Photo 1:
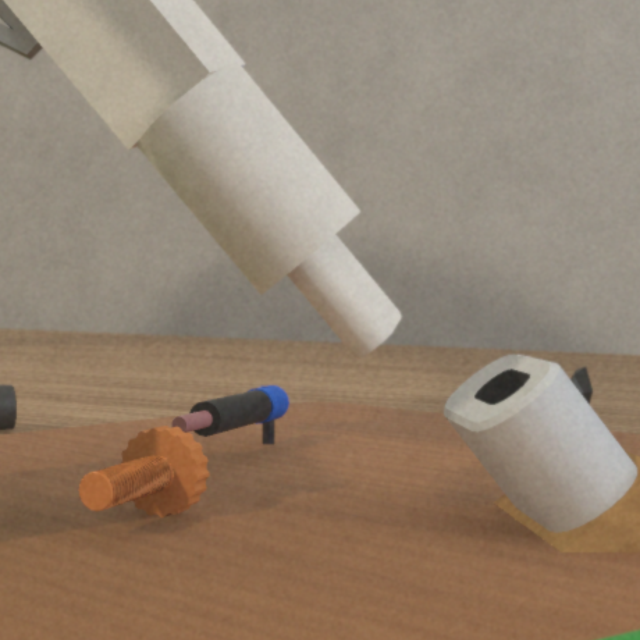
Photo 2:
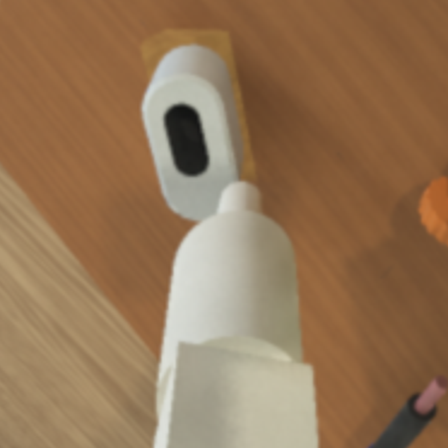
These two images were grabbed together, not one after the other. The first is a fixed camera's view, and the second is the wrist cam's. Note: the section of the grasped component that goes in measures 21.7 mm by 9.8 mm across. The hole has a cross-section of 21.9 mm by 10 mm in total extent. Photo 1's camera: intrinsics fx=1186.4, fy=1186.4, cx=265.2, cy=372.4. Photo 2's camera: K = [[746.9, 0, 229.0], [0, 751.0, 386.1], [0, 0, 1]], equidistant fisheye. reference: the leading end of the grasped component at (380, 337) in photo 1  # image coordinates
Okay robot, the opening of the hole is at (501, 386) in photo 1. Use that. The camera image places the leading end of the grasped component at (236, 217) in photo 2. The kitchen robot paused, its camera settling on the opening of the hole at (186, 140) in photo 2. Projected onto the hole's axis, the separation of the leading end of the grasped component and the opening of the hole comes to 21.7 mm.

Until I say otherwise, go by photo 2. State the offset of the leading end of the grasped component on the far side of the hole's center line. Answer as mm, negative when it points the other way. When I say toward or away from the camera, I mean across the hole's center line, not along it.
8.4
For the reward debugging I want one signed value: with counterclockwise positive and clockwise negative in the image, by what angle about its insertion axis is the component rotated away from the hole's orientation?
-23°
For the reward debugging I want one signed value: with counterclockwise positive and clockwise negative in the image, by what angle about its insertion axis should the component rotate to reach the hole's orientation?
23°
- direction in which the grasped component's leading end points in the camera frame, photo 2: [0.02, -0.71, 0.71]
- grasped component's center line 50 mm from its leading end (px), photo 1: (230, 156)
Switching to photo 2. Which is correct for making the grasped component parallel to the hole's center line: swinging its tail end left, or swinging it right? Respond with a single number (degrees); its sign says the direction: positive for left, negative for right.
2
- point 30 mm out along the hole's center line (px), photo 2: (173, 192)
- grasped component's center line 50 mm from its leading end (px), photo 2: (231, 352)
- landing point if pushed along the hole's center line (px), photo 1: (441, 415)
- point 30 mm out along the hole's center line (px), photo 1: (413, 271)
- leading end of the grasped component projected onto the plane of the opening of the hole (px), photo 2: (240, 178)
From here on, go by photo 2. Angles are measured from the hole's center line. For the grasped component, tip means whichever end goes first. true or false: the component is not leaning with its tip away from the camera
true
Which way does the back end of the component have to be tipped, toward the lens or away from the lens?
Toward the lens
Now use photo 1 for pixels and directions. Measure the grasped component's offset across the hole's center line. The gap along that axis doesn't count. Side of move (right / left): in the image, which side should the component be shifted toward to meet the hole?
Right
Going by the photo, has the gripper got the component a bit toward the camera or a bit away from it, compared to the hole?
A bit away from the camera, 11.7 mm.
